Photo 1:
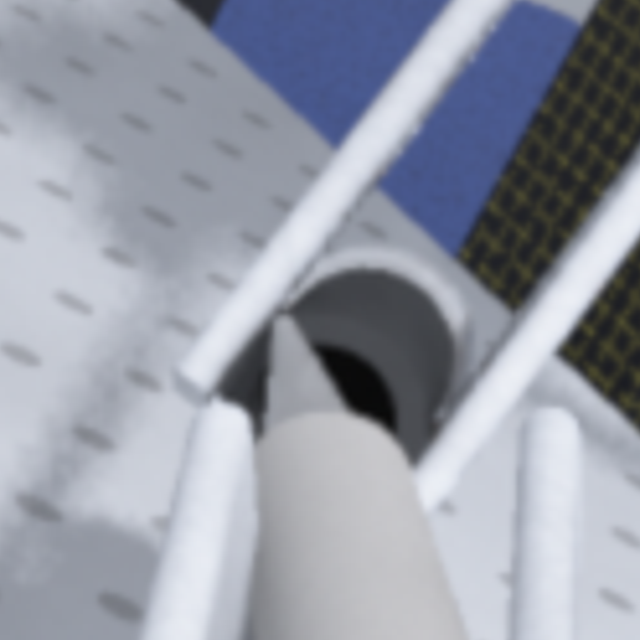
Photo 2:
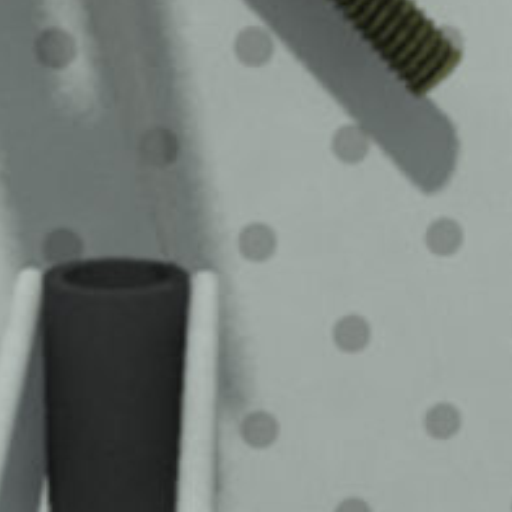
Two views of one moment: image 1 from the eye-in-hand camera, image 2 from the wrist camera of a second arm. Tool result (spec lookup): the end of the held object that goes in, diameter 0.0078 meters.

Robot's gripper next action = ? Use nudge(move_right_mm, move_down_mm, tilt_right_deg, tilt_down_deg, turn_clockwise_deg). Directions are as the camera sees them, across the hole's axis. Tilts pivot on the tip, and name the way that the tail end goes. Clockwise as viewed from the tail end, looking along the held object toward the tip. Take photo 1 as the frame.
nudge(2.4, 7.4, -9, -9, 0)
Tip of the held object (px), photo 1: (283, 325)
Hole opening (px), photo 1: (321, 418)
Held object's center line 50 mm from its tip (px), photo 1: (335, 537)
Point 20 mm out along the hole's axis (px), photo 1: (294, 457)
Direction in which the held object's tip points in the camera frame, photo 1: [-0.18, -0.34, 0.92]
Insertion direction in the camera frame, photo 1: [-0.02, -0.20, 0.98]
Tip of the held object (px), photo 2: (173, 262)
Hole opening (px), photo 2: (115, 275)
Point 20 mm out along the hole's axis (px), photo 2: (113, 91)
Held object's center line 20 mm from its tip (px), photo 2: (130, 75)
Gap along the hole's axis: 2.8 mm
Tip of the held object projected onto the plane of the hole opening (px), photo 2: (173, 287)
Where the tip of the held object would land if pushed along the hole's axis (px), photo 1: (287, 321)
